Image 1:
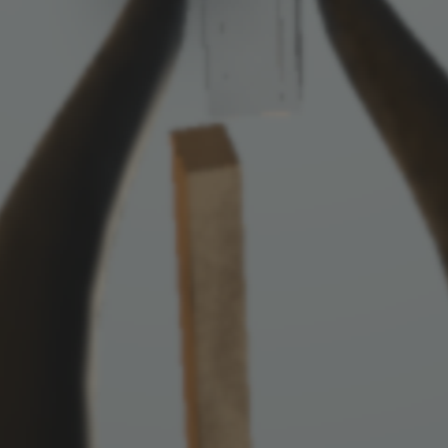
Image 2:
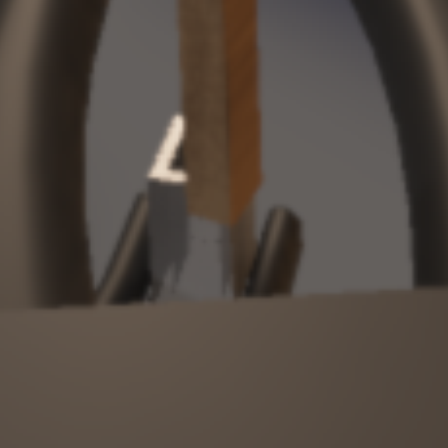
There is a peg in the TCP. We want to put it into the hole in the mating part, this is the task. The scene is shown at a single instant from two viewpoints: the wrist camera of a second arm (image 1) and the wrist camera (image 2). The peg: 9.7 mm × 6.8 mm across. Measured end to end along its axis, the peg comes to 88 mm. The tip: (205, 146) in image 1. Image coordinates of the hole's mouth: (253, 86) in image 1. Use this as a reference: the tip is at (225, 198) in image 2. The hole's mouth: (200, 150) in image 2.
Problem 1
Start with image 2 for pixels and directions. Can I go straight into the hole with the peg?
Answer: Not yet. Turn the peg 12.0 degrees anticlockwise, as seen from its tail end. Shift the peg 3.1 mm to the left and 12.0 mm further from the camera. Then slide it straight in.
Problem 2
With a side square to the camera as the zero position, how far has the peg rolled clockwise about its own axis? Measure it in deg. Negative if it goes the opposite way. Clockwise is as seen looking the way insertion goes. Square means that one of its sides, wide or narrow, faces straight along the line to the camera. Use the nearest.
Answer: 27.0
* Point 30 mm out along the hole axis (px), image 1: (259, 287)
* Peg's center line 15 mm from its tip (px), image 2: (221, 99)
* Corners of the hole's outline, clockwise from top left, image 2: (185, 126), (233, 132), (216, 177), (166, 170)
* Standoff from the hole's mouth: 1.5 mm
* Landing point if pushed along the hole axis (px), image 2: (225, 207)
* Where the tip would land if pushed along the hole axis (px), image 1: (204, 135)
